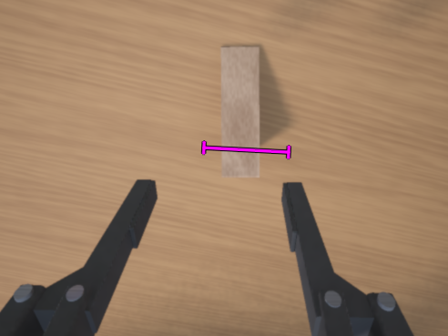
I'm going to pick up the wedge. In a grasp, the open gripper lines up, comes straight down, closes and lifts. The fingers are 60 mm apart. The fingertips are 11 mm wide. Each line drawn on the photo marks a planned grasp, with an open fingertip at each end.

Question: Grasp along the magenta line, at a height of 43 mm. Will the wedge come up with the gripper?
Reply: No
